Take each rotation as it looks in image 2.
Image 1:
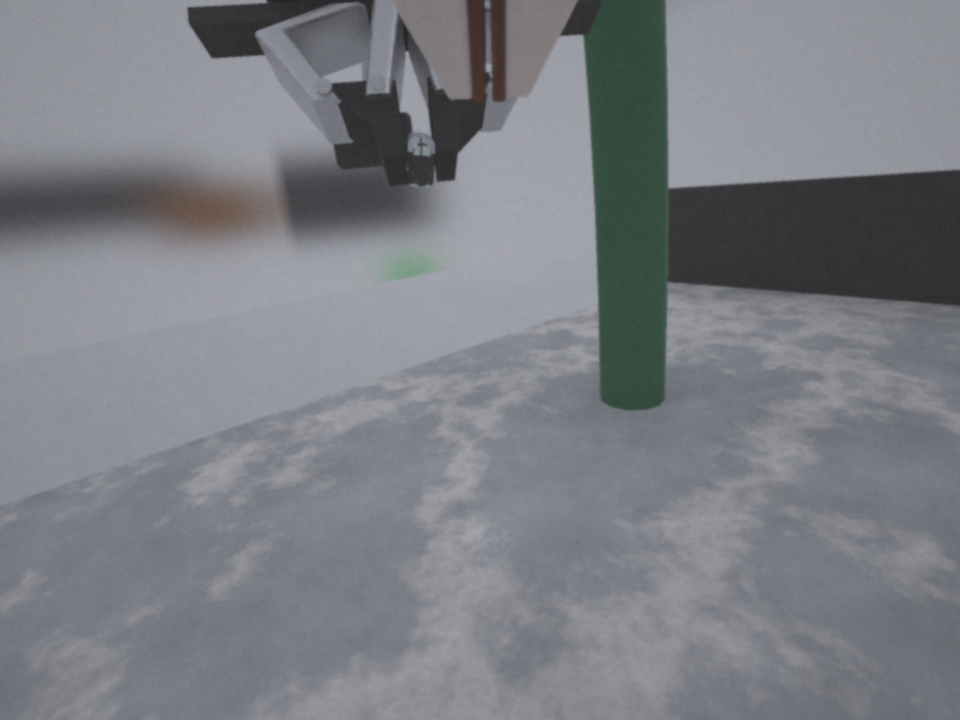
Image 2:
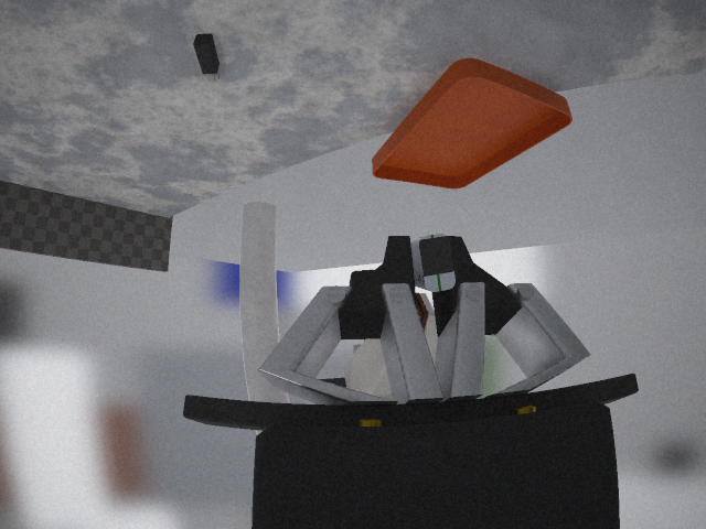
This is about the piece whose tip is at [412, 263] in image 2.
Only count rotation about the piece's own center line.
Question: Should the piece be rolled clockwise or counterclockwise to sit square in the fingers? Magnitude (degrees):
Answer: clockwise, 9°
